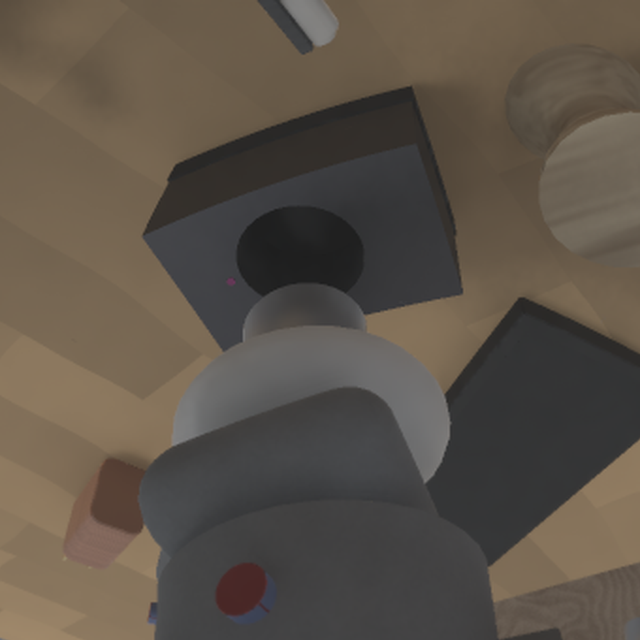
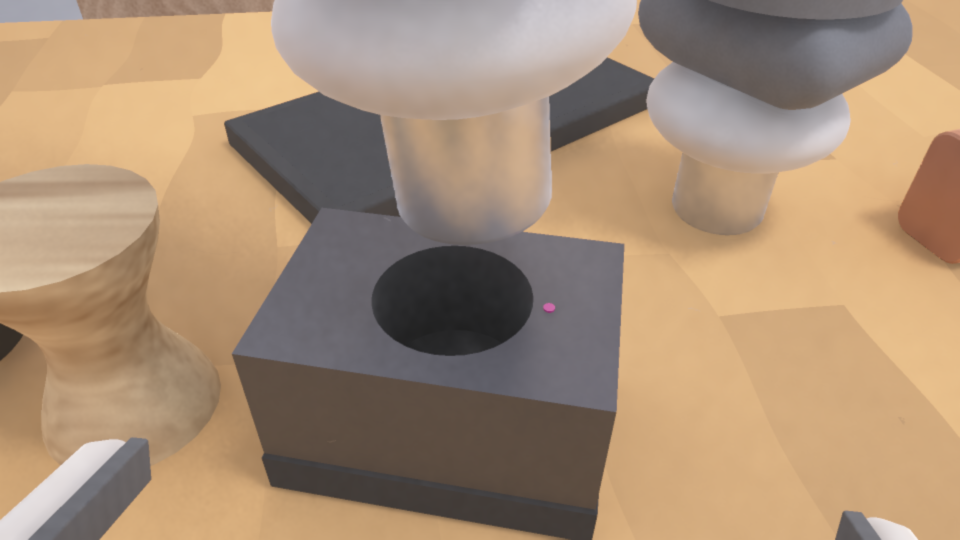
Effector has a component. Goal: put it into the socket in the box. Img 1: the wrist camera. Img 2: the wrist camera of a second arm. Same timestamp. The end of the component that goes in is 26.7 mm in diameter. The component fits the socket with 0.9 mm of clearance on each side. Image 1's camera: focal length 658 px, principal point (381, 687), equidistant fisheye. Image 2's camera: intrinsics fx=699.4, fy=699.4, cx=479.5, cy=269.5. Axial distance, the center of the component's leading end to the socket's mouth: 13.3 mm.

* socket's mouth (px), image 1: (300, 258)
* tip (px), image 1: (304, 328)
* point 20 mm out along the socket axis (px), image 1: (292, 311)
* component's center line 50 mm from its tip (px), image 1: (316, 509)
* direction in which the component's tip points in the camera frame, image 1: [-0.11, -0.94, 0.33]
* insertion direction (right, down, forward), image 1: [0.00, -0.94, 0.33]
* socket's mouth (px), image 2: (452, 295)
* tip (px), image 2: (475, 202)
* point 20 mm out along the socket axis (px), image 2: (450, 202)
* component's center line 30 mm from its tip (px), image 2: (456, 30)
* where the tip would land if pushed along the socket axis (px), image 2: (474, 260)
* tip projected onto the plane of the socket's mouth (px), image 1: (308, 293)
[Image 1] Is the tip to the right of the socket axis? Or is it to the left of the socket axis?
right
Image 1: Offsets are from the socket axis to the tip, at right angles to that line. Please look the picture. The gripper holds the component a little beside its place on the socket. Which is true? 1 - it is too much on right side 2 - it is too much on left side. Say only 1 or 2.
1
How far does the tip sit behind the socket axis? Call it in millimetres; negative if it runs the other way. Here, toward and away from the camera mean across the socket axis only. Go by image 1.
10
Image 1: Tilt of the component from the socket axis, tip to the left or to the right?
left
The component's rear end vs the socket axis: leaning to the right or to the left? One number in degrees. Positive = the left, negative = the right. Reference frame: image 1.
-6.1
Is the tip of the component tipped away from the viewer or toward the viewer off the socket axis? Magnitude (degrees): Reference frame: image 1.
away, 1.2°
